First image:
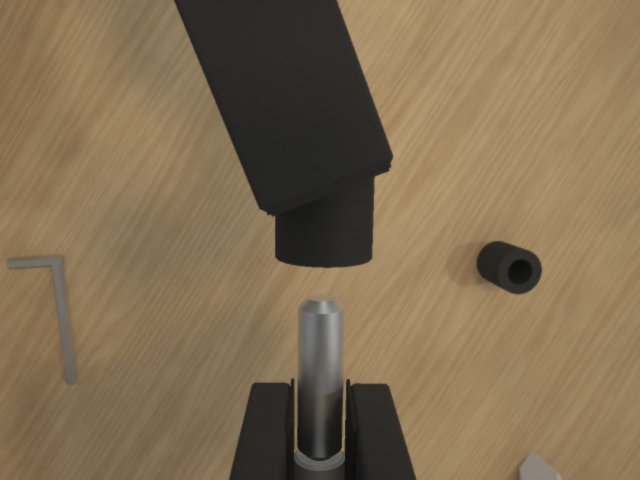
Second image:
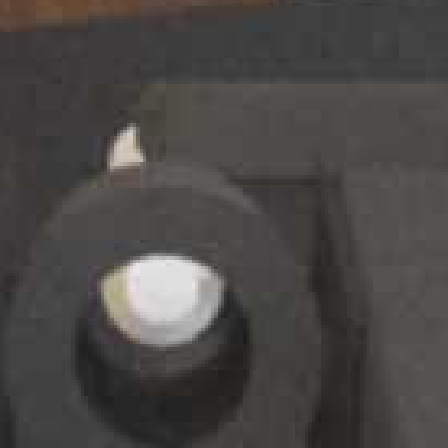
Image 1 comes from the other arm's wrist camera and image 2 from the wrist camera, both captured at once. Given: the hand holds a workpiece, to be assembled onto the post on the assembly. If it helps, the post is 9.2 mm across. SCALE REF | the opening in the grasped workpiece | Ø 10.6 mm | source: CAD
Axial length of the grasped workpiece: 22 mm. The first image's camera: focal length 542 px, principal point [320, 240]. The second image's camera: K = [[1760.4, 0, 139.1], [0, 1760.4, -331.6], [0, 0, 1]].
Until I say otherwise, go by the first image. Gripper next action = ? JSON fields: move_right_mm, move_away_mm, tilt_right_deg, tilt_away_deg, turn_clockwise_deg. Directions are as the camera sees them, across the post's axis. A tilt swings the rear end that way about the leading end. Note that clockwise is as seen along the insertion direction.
{"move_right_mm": -0.2, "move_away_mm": -0.4, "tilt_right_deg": 0, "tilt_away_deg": 0, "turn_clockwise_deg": 0}
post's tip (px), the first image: [321, 297]
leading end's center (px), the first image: [323, 257]
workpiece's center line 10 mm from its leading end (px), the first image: [324, 206]
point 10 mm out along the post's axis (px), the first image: [322, 247]
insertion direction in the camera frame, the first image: [-0.01, 0.99, 0.16]
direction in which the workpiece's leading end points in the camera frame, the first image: [-0.01, 0.99, 0.16]
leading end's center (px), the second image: [158, 297]
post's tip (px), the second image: [162, 285]
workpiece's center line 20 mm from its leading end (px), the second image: [163, 347]
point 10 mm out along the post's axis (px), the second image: [164, 305]
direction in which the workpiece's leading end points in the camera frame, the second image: [-0.01, 0.20, 0.98]
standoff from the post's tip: 8 mm
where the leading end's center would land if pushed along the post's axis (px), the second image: [156, 282]
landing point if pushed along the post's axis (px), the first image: [322, 297]

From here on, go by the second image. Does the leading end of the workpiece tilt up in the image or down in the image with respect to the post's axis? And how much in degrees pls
0°

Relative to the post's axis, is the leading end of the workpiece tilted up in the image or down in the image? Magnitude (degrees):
0°
